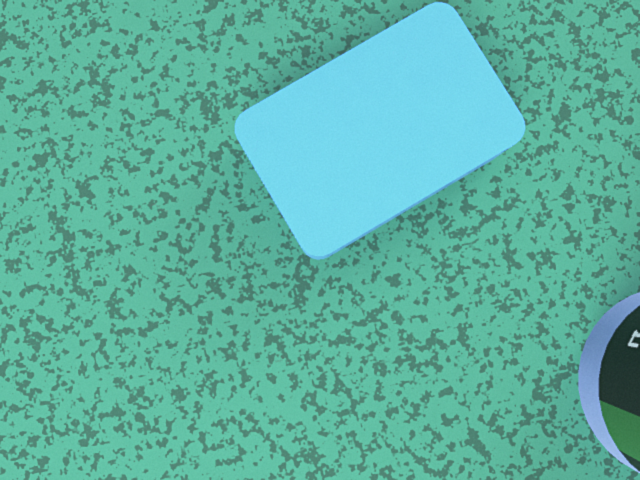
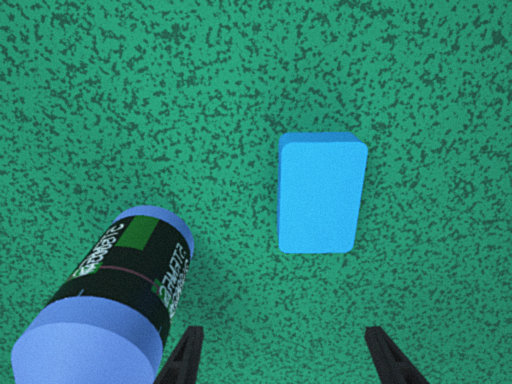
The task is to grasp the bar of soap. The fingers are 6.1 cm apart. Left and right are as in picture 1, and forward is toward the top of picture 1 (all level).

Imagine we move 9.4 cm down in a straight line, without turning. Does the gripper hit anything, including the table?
No
